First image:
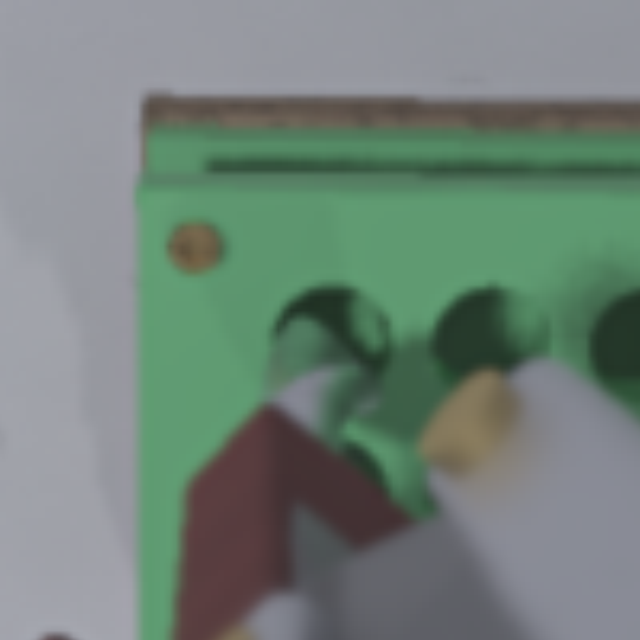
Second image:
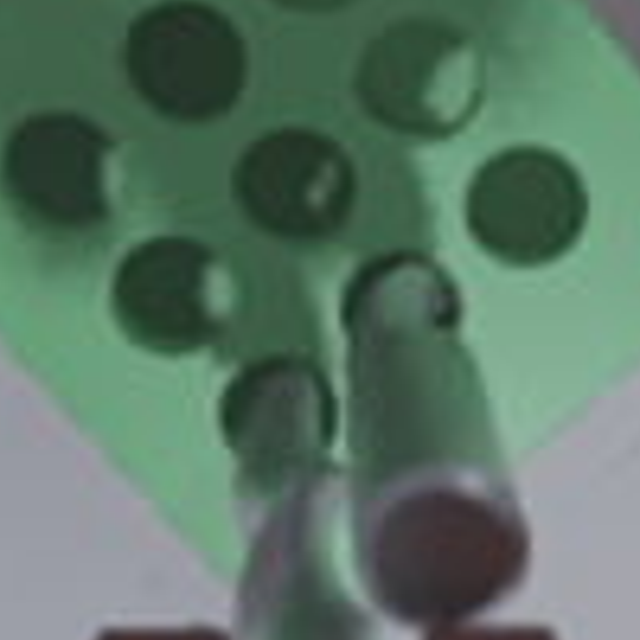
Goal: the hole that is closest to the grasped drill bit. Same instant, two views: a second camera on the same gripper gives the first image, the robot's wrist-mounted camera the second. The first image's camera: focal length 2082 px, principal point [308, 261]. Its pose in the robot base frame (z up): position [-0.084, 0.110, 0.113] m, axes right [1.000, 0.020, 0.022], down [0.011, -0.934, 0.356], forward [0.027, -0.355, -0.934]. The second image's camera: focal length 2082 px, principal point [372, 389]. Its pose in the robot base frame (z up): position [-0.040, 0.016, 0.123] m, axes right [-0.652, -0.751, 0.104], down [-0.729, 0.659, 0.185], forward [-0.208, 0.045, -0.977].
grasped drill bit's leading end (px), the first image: [327, 365]
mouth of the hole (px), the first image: [332, 343]
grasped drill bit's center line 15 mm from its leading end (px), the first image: [317, 413]
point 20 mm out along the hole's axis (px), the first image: [340, 411]
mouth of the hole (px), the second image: [279, 415]
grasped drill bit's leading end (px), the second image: [291, 421]
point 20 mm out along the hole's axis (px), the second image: [274, 478]
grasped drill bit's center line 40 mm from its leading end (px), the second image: [306, 613]
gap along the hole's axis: 3.4 mm
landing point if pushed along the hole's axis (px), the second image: [292, 411]
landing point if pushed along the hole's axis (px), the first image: [326, 354]
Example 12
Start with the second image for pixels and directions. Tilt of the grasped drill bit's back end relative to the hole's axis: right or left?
right
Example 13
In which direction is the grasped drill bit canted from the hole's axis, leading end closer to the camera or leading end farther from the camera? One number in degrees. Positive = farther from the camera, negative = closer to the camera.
-5
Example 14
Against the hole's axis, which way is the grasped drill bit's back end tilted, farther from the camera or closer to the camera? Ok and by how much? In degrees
farther, 5 degrees
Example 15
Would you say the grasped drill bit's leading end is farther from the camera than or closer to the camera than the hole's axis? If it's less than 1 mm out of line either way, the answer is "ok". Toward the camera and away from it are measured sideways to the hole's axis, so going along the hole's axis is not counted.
ok
